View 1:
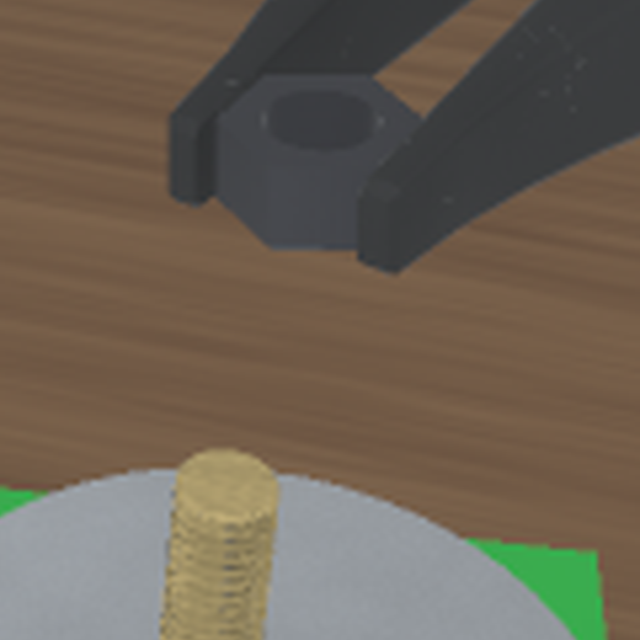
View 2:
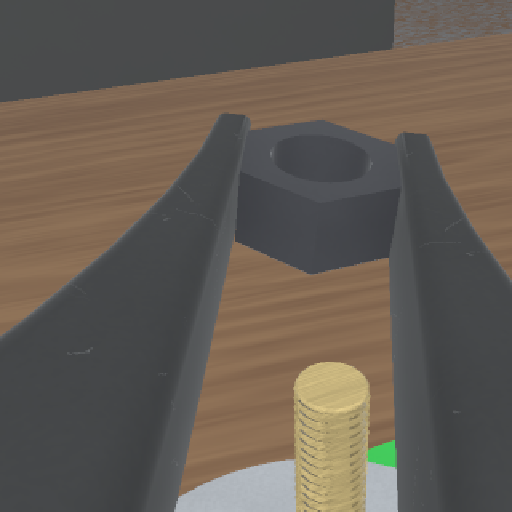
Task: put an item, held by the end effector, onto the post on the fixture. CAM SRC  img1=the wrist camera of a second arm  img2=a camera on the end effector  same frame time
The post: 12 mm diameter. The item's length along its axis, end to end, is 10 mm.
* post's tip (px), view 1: (227, 482)
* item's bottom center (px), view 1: (319, 201)
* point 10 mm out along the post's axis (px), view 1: (235, 412)
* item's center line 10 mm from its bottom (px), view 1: (321, 121)
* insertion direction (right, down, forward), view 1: [-0.04, 0.89, 0.46]
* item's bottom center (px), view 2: (312, 227)
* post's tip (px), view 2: (331, 384)
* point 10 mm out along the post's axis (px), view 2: (332, 333)
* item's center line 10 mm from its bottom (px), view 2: (320, 159)
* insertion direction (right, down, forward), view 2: [0.04, 0.88, 0.47]
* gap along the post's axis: 34 mm
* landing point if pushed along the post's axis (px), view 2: (312, 425)
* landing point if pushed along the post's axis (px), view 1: (289, 449)

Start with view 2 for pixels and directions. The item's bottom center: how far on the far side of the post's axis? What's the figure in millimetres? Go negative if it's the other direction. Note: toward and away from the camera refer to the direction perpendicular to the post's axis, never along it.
-9

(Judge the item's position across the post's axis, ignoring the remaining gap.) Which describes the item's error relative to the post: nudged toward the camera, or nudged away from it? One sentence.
It's nudged toward the camera.

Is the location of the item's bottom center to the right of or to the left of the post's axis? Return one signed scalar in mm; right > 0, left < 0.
-3

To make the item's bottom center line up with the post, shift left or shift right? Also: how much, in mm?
right, 3 mm

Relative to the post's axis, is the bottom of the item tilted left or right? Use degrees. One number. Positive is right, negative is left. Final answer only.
-6

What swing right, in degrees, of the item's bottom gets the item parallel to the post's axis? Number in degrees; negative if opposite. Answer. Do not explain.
6

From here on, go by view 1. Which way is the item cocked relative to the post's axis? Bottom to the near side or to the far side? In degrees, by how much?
near side, 3°

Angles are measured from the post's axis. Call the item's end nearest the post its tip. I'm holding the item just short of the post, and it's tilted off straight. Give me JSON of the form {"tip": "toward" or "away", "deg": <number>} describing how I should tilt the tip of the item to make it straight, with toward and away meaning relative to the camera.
{"tip": "away", "deg": 3}
